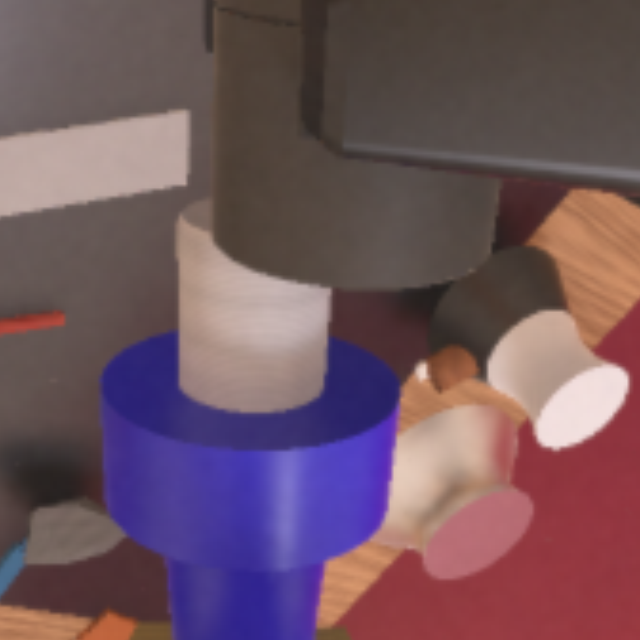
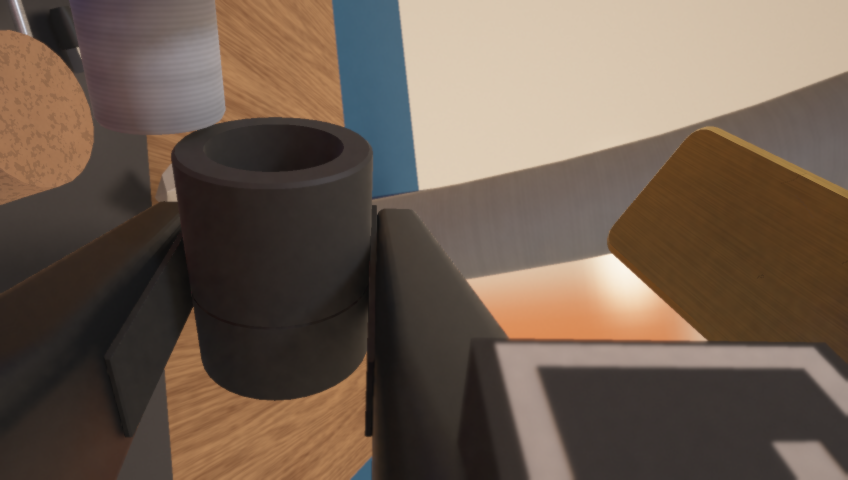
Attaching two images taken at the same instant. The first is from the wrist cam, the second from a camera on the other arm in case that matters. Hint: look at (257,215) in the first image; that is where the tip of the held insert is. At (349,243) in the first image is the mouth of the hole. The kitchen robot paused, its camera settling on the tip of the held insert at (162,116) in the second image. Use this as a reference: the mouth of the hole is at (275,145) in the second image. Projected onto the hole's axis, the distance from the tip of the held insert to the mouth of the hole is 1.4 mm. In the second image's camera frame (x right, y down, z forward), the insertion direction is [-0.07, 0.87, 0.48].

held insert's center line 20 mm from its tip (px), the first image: (249,432)
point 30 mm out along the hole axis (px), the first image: (324,578)
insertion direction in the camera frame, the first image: [0.03, -0.84, -0.54]
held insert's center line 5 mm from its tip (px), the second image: (155,68)
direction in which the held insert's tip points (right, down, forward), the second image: [-0.07, 0.88, 0.48]
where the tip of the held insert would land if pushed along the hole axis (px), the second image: (164,129)
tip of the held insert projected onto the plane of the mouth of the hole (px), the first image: (257,198)
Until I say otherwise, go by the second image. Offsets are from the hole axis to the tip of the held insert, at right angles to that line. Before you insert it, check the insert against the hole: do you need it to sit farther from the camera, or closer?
Closer
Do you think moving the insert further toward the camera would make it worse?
No
